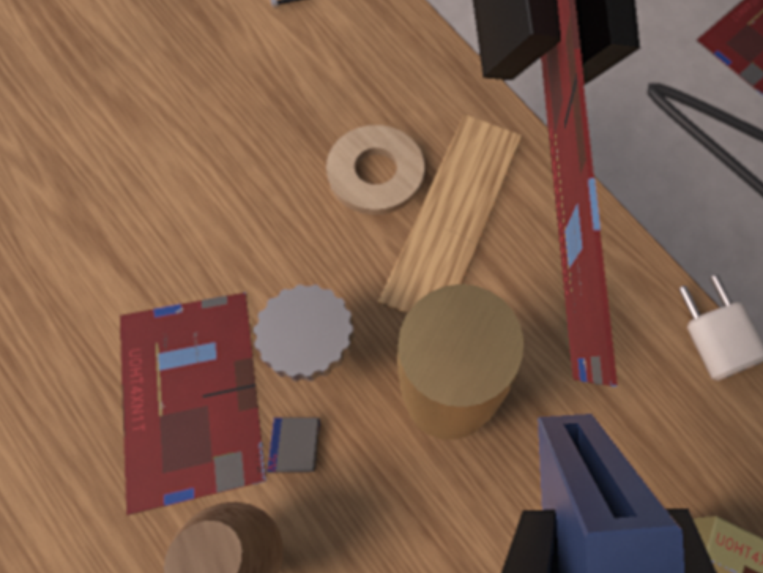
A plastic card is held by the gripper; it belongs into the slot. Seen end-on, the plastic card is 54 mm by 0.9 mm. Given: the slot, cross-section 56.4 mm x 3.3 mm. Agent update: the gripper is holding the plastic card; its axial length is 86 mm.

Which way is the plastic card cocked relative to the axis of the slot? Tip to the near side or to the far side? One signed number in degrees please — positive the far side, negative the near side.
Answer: -8
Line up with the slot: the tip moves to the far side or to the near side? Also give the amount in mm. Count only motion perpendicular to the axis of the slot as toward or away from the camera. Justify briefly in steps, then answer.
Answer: Tip at (590, 382), slot at (591, 459)
Gap along the axis ≈ 13.8 mm
Pushed straight in, it lands at (594, 464)
Its miss has a component of 5.0 px to the near side
Scale that way ≈ 1.67 px/mm
Offset = 5.0 / 1.67 = 3.0 mm
Answer: 3.0 mm to the far side
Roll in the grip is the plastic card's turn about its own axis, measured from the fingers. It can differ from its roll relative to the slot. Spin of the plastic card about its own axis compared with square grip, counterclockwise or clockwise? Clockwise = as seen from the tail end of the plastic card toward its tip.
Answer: Clockwise
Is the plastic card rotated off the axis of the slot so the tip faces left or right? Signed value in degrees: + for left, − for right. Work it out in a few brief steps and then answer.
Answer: Tip at (590, 382)
50 mm back along its center line: (561, 107)
If it were straight, that would be at (575, 94)
The difference has a component of 15.2 px left
At about 5.54 px/mm, that's 15.2 / 5.54 = 2.7 mm
Its tail end leans asin(2.7 / 50) = 3° that way, so its tip points right
Answer: -3
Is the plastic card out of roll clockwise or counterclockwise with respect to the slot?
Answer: Clockwise
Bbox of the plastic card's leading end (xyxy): [573, 379, 616, 386]
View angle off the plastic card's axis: 88°
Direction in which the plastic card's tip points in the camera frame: [0.09, 0.98, -0.20]
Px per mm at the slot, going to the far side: 1.6
